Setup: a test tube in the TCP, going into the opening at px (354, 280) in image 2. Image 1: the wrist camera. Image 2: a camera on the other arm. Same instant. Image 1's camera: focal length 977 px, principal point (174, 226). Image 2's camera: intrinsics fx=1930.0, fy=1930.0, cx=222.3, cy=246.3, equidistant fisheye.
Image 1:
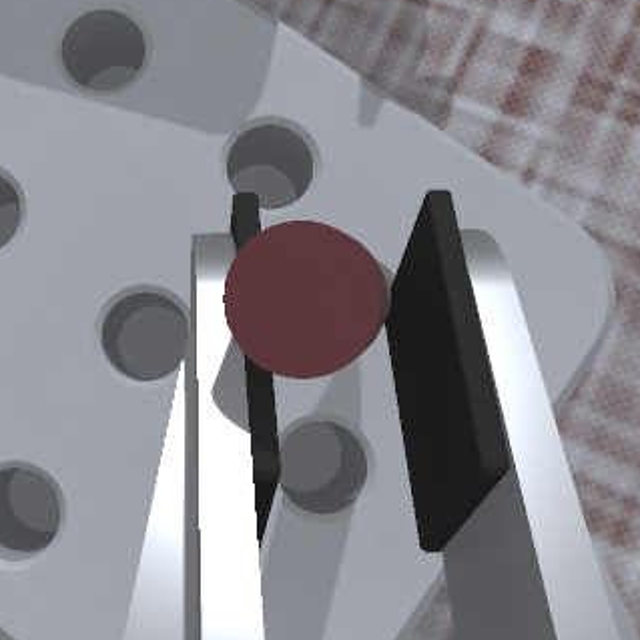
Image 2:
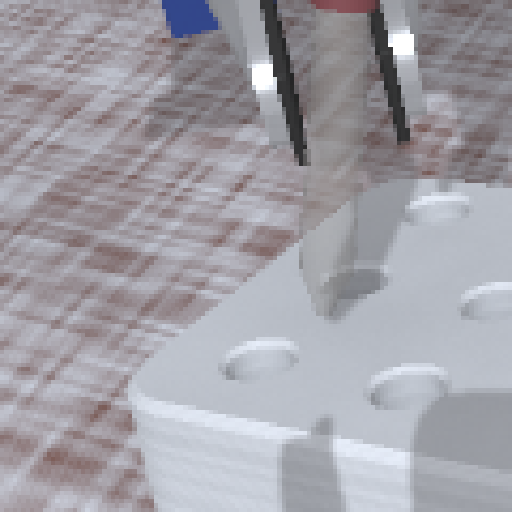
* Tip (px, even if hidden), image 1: (366, 293)
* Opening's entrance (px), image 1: (322, 467)
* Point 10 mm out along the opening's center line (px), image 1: (333, 476)
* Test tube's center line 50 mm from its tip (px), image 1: (307, 298)
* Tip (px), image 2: (323, 314)
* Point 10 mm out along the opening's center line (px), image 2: (343, 222)
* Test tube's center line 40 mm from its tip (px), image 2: (340, 45)
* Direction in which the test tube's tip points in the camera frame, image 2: [-0.04, 0.94, 0.34]
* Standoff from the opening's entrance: 5.1 mm
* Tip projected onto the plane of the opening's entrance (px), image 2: (329, 344)
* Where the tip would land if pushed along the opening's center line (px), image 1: (359, 297)
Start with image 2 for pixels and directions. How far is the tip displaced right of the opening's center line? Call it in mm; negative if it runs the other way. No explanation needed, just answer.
-5.4
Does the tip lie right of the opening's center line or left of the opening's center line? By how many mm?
Left, 5.4 mm
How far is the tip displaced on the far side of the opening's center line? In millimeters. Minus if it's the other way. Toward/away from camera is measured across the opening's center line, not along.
-19.6
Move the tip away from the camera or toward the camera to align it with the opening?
Away
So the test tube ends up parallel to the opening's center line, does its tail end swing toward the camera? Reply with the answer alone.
Yes
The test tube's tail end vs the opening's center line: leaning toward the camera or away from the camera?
Away
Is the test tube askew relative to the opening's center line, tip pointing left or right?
Left
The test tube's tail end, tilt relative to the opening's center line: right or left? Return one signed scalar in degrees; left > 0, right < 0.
-13
